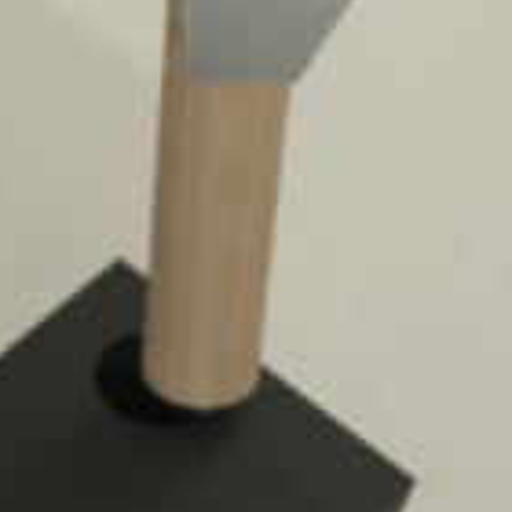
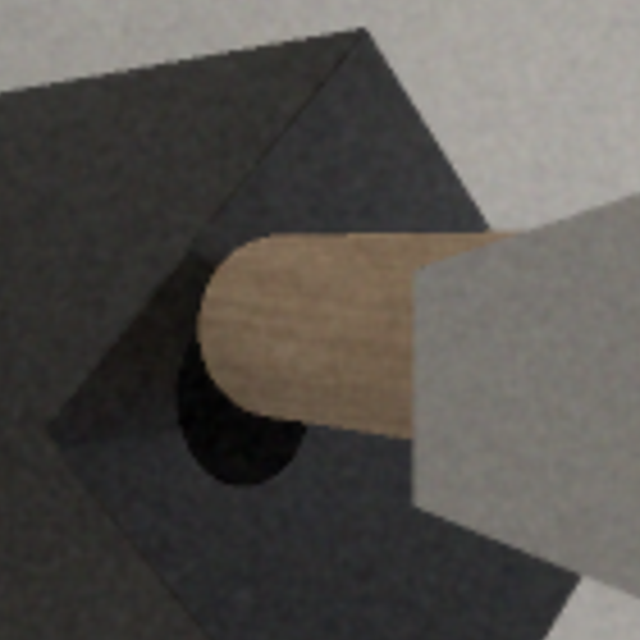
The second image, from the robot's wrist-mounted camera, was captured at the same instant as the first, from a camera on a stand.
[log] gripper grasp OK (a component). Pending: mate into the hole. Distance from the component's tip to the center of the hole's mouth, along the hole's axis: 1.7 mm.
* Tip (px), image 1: [199, 381]
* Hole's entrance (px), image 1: [152, 379]
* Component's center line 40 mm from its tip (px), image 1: [221, 131]
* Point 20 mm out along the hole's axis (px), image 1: [173, 290]
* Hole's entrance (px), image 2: [246, 395]
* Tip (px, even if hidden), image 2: [270, 325]
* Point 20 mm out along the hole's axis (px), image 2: [412, 397]
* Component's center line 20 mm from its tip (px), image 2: [386, 333]
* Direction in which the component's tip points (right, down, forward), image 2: [-0.45, -0.04, 0.89]
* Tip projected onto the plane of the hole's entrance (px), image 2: [257, 326]
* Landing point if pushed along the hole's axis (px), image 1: [197, 388]

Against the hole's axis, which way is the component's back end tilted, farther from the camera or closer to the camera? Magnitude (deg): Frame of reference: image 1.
Farther, 14°

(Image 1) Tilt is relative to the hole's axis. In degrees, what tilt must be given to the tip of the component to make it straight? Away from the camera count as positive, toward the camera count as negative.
+14°

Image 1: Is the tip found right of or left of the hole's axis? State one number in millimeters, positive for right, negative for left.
6

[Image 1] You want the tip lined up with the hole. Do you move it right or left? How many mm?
Left, 6 mm

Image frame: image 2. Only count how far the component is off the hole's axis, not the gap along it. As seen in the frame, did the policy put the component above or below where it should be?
Above

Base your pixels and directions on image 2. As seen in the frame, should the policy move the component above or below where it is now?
Below
